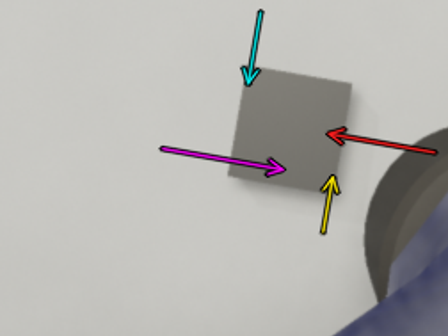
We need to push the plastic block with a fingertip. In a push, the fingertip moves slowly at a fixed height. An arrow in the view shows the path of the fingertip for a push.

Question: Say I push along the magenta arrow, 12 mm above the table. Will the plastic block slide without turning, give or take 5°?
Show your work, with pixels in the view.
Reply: The push goes from (162, 148) to (282, 169).
In the view, it goes mostly right.
The center of mass is at (290, 128).
The push's line passes below the center of mass.
Pushing right, below the center of mass, turns it counterclockwise.
Answer: No
